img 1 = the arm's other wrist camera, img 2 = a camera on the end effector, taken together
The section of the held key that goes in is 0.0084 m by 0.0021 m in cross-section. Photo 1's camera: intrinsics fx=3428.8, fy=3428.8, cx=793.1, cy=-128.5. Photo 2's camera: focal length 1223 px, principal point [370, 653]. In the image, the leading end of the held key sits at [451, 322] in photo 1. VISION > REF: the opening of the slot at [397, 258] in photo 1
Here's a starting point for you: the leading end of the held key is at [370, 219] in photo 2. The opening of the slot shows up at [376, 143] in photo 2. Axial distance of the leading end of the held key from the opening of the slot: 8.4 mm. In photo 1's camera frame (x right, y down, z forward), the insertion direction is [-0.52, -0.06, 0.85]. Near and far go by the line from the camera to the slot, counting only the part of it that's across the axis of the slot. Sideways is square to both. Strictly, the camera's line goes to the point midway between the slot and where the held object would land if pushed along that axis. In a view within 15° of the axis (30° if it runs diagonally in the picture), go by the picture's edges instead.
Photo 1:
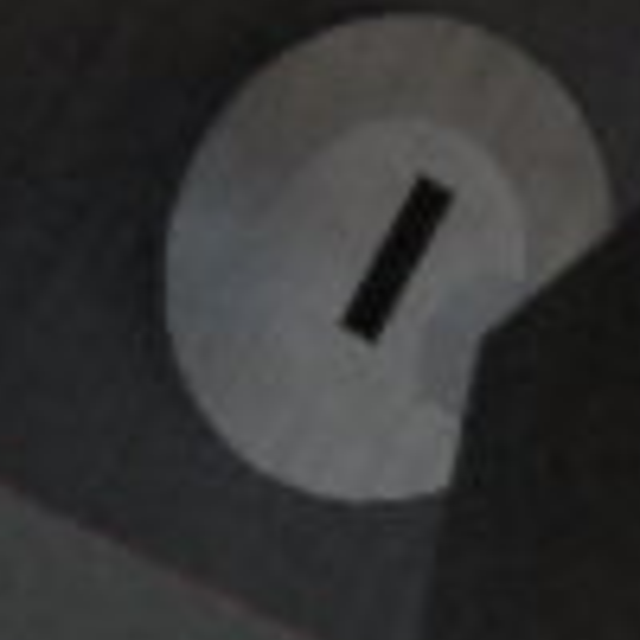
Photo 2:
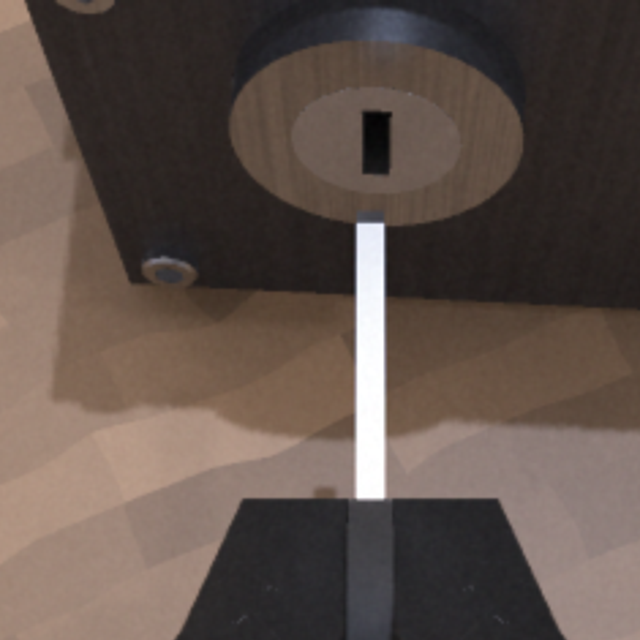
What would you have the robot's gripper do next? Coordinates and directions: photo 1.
Swing the held key's rear end 3.2° away from the camera, pivoting on its tip. Shift the held key 2.0 mm up in the image. Then push it straight in.
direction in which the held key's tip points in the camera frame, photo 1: [-0.48, -0.03, 0.88]
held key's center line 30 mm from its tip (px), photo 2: [370, 572]
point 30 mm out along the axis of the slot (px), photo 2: [355, 477]
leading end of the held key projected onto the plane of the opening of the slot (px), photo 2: [376, 128]
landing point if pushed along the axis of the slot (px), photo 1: [379, 293]

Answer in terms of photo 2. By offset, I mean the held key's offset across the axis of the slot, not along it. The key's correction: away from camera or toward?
Away from the camera.
